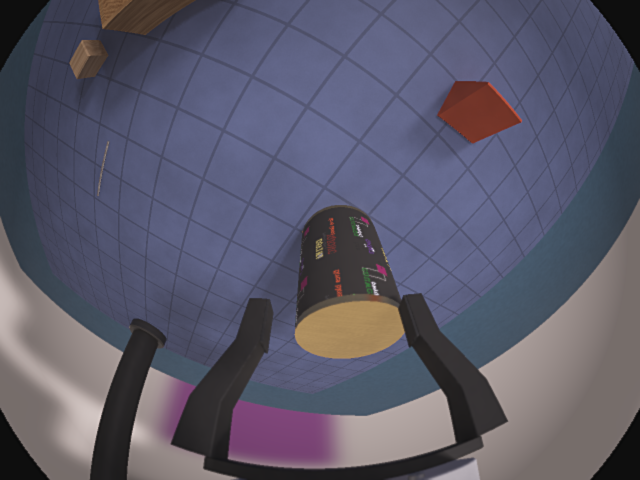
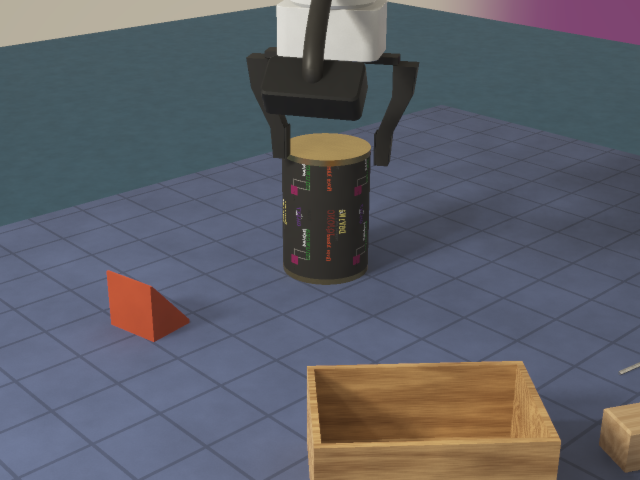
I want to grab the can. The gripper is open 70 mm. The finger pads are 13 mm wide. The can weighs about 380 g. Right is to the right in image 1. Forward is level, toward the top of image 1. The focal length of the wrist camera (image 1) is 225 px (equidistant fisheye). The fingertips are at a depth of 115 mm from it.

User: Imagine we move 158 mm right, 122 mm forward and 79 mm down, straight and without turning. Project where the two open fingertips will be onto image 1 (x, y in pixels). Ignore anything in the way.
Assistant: (491, 94) and (540, 117)

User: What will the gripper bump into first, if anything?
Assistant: The plastic wedge

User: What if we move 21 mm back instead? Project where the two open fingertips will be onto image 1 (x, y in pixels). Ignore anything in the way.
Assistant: (277, 326) and (391, 323)

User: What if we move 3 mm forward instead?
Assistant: (270, 301) and (401, 297)

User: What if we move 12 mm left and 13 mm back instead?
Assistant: (255, 318) and (375, 317)

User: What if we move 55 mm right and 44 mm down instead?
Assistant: (362, 252) and (449, 250)
